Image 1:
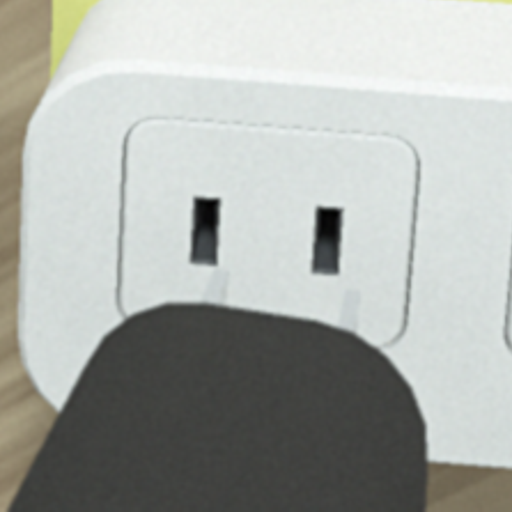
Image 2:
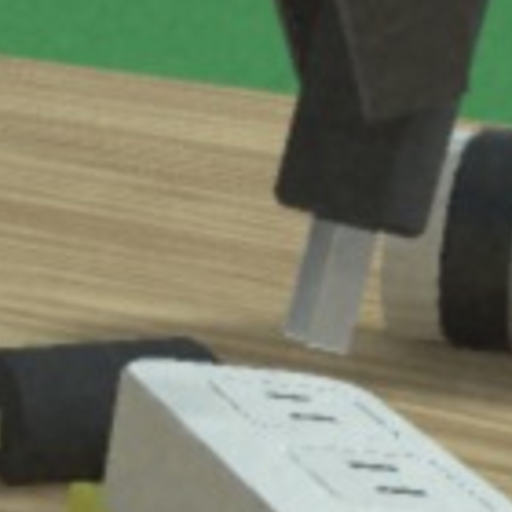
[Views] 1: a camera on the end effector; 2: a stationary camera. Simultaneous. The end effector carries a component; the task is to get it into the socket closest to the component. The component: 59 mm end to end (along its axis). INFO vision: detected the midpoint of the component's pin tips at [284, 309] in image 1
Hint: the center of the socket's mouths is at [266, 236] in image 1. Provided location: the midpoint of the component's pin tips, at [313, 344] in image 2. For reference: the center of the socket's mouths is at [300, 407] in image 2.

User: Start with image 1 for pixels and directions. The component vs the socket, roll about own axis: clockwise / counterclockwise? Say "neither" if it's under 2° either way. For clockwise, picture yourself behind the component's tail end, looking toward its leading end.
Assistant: neither
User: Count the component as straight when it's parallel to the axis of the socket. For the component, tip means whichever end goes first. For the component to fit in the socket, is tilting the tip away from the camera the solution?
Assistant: No
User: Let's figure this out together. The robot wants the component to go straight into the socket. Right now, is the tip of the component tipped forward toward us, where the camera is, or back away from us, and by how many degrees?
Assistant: Back away from us, 7 degrees.
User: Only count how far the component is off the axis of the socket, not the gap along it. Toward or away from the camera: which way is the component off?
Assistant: Away from the camera
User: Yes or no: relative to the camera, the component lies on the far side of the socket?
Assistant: Yes
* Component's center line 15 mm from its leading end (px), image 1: [258, 403]
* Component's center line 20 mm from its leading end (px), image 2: [348, 211]
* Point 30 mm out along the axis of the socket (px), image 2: [337, 210]
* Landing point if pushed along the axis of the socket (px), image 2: [300, 410]
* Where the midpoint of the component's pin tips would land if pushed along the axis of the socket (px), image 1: [290, 245]
